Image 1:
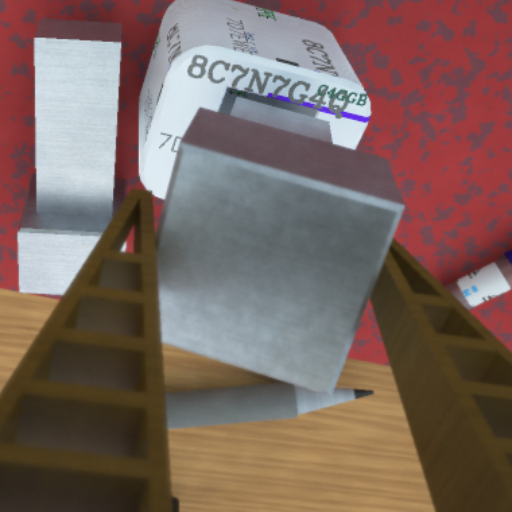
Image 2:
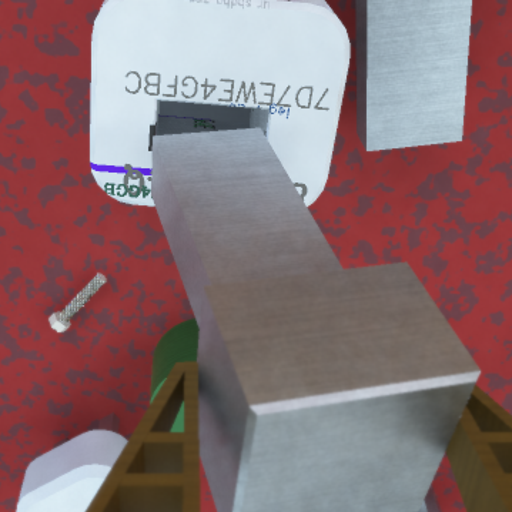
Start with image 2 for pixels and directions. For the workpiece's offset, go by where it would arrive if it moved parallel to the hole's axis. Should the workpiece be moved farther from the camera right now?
No
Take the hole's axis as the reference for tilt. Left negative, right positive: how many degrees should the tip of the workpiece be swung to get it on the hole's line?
12.8°
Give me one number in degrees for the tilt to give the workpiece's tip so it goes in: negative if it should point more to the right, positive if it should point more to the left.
-12.8°
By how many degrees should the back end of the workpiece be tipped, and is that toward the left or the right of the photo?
12.8°, toward the left.
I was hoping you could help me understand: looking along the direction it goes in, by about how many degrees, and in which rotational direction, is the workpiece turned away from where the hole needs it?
3.3° counterclockwise
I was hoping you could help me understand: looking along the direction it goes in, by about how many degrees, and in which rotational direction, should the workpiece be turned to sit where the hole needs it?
3.3° clockwise
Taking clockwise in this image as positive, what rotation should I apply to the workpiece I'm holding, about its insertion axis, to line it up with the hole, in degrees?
+3.3°
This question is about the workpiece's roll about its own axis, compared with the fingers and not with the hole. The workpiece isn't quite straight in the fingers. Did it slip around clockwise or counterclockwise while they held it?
It slipped around clockwise, 3.0 degrees.
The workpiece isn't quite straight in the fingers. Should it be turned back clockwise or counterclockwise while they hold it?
It should be turned back counterclockwise, 3.0 degrees.
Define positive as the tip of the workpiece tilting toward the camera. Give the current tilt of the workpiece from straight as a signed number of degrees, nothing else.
12.9
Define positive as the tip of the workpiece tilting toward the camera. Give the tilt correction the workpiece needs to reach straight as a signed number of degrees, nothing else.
-12.9
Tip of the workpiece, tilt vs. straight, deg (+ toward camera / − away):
12.9°
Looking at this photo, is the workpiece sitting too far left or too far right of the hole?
It's sitting too far left.
